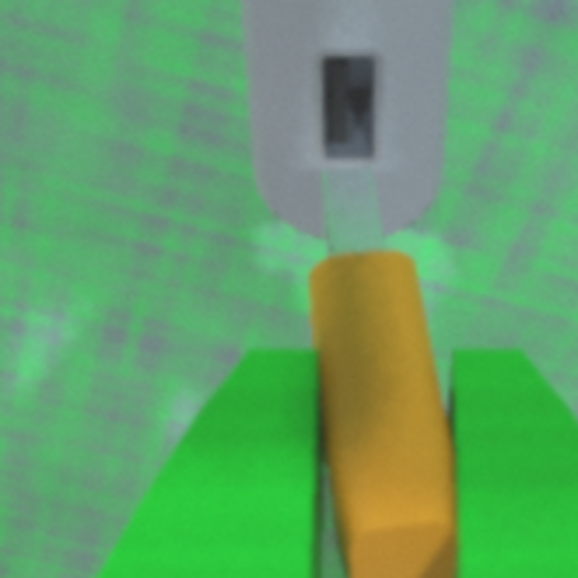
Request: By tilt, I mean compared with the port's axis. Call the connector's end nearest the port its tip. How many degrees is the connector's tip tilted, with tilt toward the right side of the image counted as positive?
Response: -7°
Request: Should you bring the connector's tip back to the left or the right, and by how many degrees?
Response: The right, 7°
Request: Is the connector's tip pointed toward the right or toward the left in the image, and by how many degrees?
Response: Toward the left, 7°
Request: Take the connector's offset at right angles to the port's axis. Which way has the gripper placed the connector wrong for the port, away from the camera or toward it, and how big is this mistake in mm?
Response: Away from the camera, 4.2 mm.
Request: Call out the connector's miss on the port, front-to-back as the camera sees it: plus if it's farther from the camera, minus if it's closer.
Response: +4.2 mm
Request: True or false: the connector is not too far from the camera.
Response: False
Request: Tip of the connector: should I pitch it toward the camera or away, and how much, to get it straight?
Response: Away, 5°
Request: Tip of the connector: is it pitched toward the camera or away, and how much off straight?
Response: Toward, 5°
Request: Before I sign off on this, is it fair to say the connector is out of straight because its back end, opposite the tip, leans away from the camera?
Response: Yes
